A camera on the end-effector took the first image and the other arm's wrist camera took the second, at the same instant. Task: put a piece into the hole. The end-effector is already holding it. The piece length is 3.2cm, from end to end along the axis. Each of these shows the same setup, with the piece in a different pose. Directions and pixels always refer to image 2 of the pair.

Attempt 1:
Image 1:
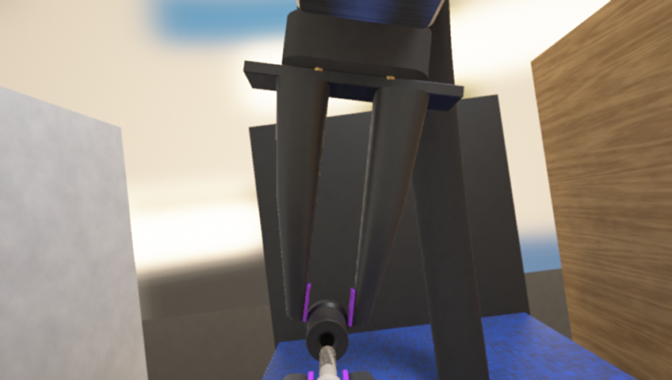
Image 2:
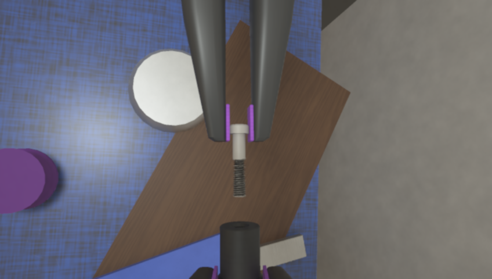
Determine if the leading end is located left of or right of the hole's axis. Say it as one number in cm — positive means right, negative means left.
0.00
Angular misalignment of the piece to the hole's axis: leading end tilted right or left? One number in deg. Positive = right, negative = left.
0
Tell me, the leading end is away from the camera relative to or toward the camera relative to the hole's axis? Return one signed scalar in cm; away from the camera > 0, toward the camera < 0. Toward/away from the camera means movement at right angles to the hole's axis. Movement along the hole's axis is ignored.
0.00
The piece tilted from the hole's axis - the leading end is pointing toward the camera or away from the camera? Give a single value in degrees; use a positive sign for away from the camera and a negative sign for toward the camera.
0

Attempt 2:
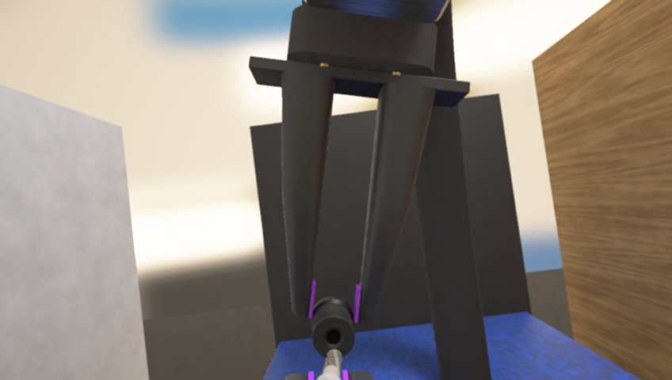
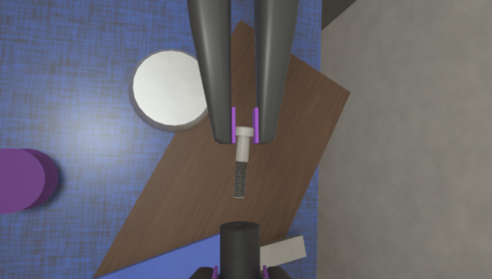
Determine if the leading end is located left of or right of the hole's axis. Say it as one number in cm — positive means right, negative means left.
-0.03
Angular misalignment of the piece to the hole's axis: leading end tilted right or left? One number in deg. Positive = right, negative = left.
-5
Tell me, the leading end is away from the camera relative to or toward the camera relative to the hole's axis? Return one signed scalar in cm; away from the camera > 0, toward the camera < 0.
0.30
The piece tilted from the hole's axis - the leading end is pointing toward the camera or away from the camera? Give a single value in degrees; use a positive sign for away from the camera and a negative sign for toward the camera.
2

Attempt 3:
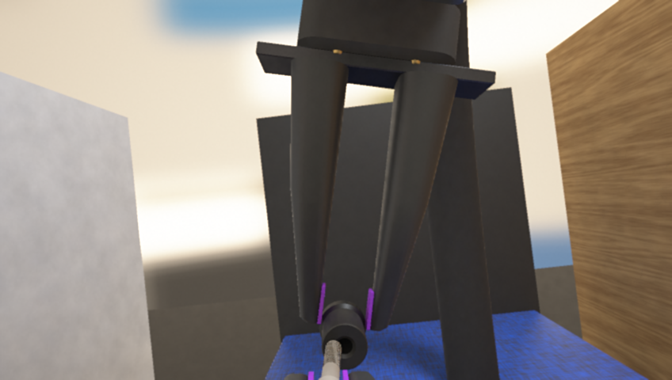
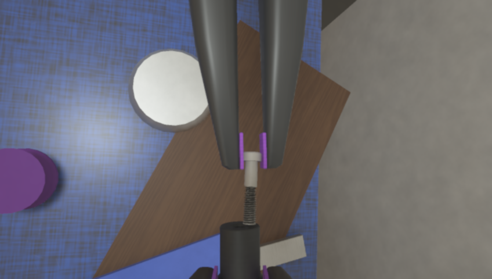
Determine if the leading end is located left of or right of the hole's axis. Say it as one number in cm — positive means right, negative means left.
0.43
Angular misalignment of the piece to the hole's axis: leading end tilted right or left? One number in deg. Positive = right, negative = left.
-3
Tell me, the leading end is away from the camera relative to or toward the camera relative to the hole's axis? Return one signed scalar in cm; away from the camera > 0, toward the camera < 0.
0.05
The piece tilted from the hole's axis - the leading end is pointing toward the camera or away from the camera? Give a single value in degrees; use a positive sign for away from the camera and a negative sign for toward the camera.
-5

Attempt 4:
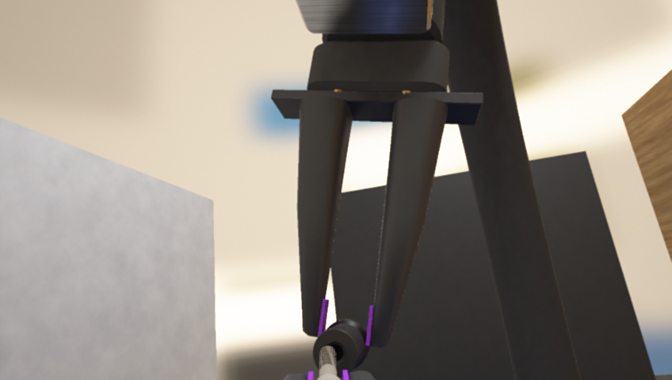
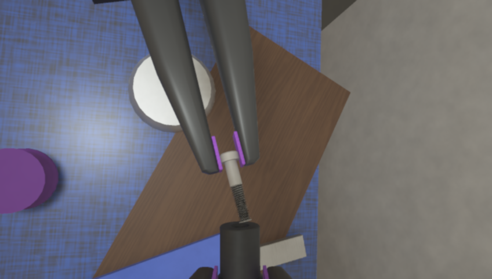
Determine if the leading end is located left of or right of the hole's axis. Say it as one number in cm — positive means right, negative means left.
0.25
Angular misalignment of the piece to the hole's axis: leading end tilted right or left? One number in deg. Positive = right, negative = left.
14
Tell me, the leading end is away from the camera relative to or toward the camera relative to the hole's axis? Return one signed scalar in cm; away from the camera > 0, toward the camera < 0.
0.03
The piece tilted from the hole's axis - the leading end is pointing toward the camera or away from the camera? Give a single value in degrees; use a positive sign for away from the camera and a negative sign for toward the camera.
-11

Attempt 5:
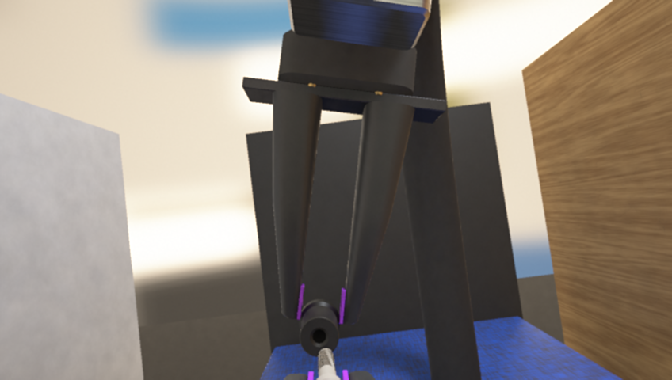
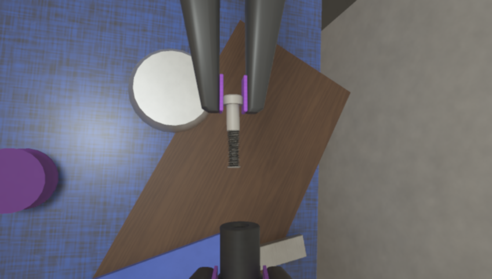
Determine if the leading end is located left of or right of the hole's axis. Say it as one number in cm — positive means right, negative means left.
-0.24
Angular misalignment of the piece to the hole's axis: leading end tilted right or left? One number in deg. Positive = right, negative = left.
1
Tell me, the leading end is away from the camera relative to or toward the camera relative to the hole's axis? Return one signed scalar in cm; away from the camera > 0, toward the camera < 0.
-0.16
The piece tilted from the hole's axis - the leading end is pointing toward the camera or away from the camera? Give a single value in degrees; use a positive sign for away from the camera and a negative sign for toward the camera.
1
